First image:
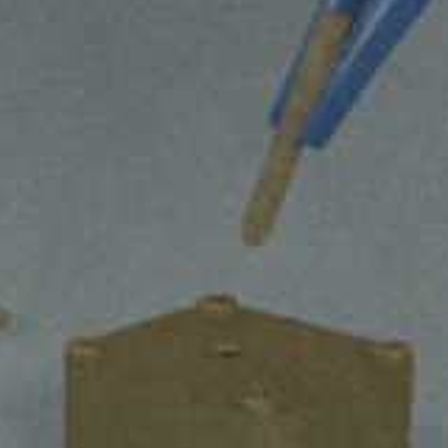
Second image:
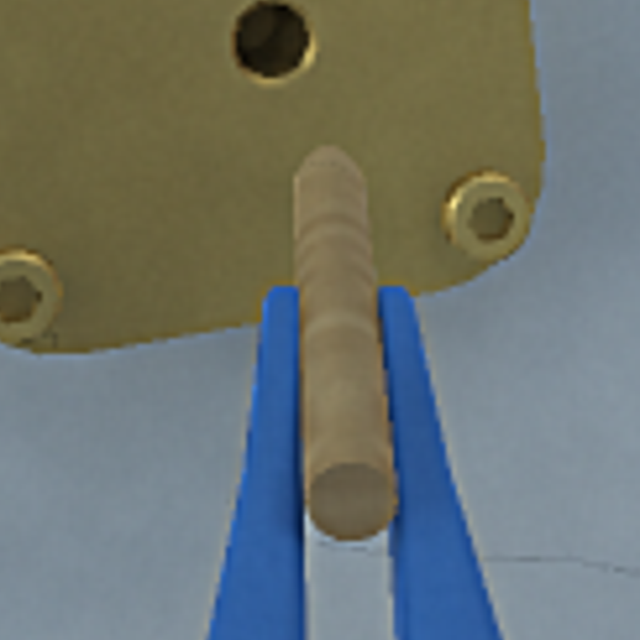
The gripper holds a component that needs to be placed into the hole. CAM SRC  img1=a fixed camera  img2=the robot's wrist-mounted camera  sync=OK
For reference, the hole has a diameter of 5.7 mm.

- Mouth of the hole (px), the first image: (222, 352)
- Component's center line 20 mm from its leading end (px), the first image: (295, 122)
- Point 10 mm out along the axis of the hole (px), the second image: (302, 65)
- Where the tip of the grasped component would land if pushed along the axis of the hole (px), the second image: (276, 117)
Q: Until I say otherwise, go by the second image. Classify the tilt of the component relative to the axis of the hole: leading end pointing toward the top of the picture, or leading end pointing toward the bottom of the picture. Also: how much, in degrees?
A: 14 degrees up
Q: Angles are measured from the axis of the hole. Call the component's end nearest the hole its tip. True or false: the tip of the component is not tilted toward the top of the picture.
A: False
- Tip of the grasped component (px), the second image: (327, 167)
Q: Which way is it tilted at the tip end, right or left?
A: right
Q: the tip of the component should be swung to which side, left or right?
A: left
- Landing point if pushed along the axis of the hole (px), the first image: (247, 344)
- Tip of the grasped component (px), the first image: (251, 242)
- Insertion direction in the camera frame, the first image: [0.03, 0.90, 0.42]
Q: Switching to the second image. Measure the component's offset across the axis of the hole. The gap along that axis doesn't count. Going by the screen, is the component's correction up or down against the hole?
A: The correction is up on the screen.
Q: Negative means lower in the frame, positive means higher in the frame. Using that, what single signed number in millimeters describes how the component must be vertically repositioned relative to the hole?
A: +5.7 mm
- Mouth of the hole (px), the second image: (273, 42)
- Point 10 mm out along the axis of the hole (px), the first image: (223, 292)
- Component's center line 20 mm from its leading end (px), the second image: (338, 323)
